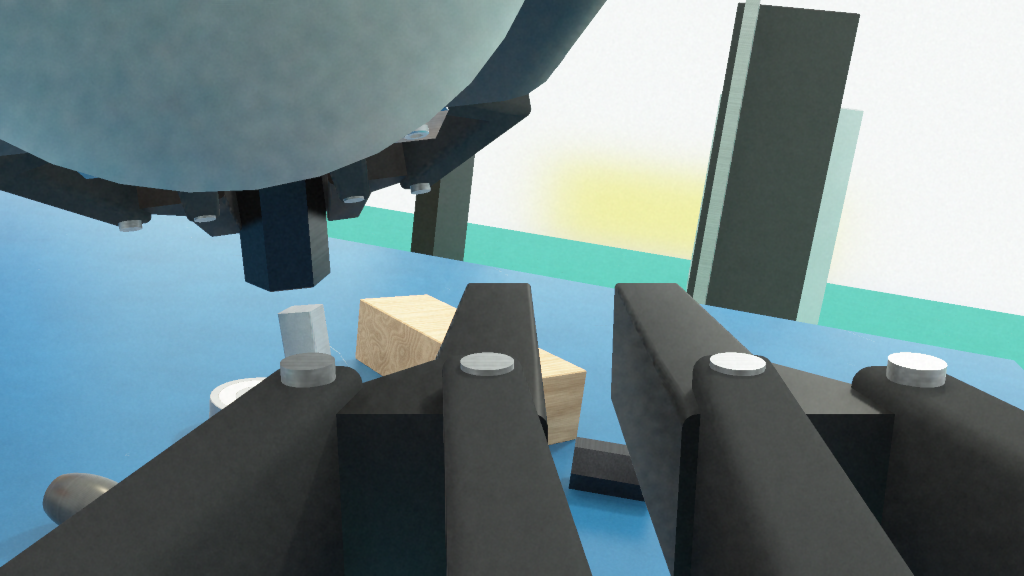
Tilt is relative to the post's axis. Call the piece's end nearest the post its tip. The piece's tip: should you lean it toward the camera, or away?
toward

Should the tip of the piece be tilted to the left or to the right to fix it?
The tip should be tilted to the right.

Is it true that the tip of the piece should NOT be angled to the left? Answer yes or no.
yes

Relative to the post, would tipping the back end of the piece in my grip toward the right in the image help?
No

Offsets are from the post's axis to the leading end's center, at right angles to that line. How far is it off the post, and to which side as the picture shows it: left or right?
2 mm to the left

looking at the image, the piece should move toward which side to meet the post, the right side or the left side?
the right side

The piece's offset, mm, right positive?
-2 mm
